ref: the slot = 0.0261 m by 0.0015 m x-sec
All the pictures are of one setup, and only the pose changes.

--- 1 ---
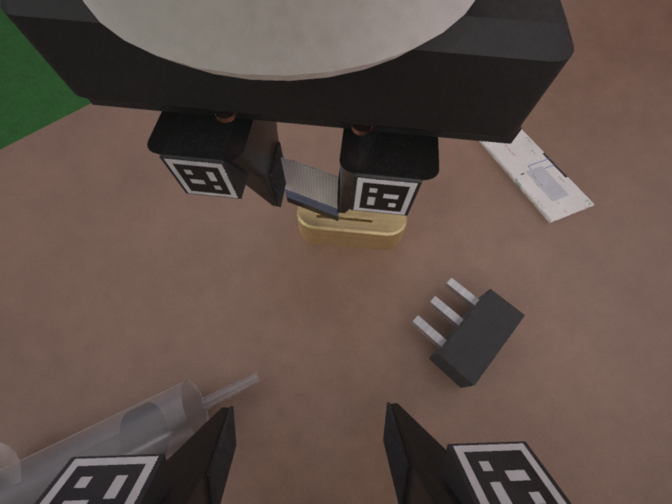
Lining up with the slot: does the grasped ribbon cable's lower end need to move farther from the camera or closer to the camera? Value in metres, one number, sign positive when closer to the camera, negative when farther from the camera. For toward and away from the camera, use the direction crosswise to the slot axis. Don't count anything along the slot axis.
0.0021
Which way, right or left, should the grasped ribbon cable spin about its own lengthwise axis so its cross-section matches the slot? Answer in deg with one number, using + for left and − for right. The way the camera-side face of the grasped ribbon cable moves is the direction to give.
-17

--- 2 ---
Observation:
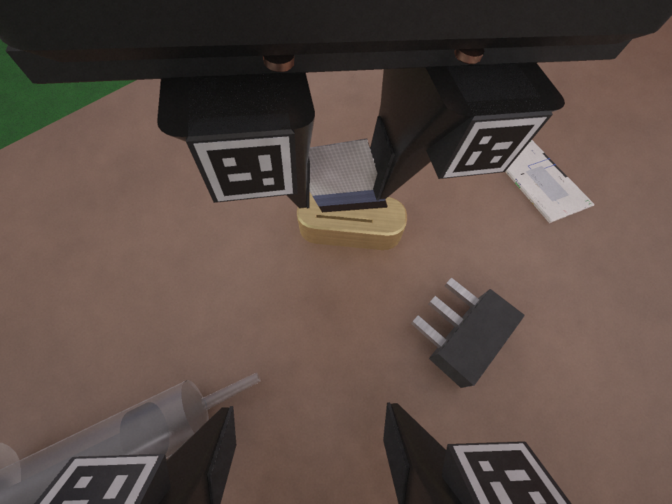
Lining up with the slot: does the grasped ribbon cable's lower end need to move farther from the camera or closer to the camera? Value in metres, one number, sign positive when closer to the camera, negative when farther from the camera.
-0.0126
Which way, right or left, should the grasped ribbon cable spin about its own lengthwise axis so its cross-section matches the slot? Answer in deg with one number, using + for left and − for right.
-3

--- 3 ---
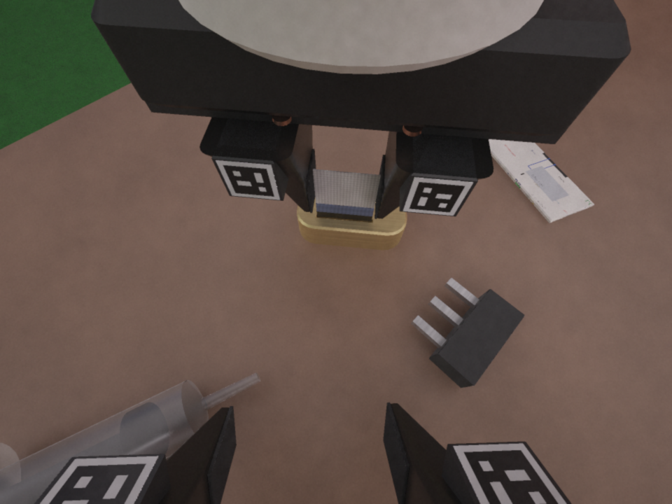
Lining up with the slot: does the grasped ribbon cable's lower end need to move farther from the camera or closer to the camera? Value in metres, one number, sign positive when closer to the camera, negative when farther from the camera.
0.0000
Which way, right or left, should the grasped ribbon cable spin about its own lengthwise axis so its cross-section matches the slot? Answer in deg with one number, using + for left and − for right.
0

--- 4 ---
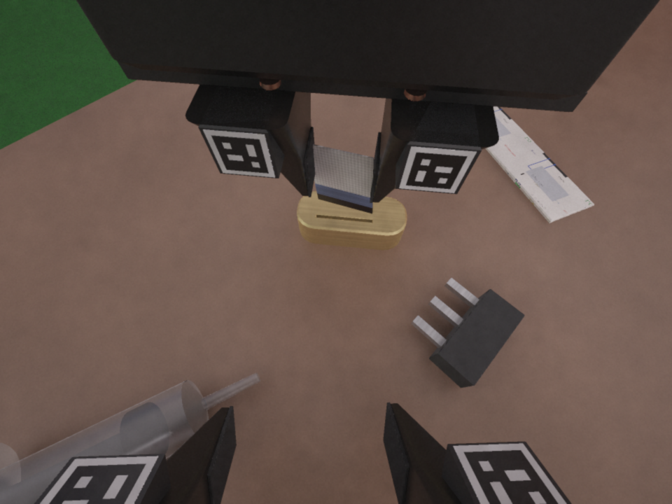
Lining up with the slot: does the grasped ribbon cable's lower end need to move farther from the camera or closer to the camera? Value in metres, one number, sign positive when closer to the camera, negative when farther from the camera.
0.0001
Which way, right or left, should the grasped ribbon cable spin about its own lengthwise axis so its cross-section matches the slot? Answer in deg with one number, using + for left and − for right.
-17

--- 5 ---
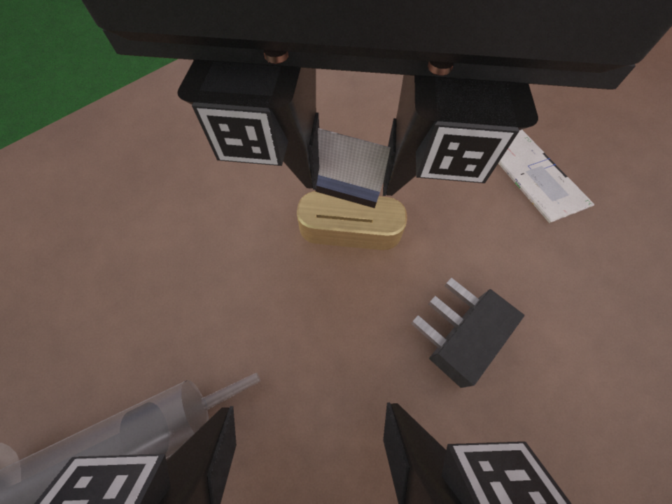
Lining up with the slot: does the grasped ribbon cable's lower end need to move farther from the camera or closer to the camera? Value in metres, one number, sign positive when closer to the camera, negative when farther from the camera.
-0.0024
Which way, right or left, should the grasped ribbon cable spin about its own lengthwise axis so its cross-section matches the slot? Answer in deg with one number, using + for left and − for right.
-10

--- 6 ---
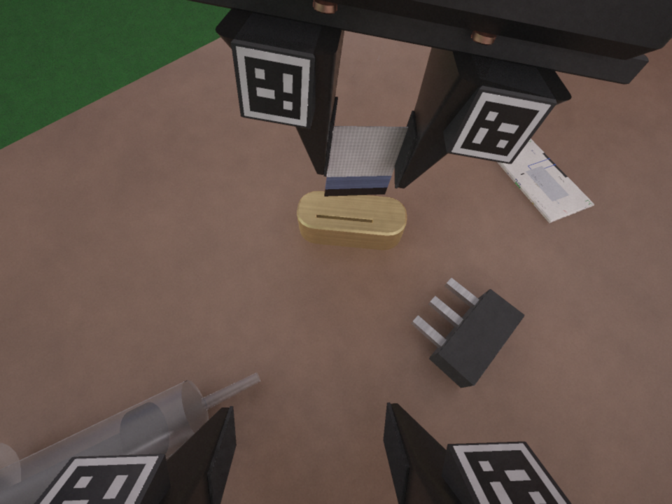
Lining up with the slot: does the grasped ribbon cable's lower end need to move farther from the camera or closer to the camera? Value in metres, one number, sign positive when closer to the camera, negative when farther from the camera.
-0.0015
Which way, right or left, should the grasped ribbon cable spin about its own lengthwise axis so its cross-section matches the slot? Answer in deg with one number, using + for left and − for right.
16
